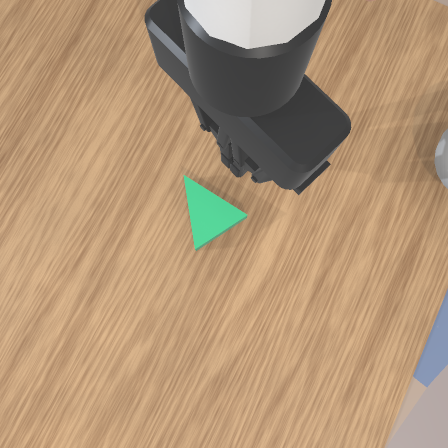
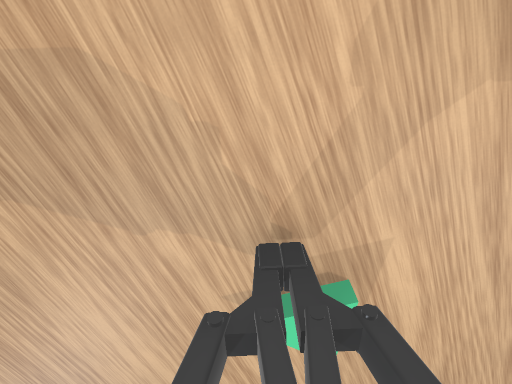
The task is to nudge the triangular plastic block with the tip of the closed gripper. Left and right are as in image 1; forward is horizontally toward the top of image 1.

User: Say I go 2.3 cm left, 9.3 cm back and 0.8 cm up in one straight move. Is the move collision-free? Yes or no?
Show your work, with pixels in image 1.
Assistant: Path of the gripper's tip: (235, 163) to (200, 301)
Height above the table: 0.5 cm to 1.3 cm
After 2.1 cm, a finger hits the triangular plastic block at (230, 203).
Answer: No
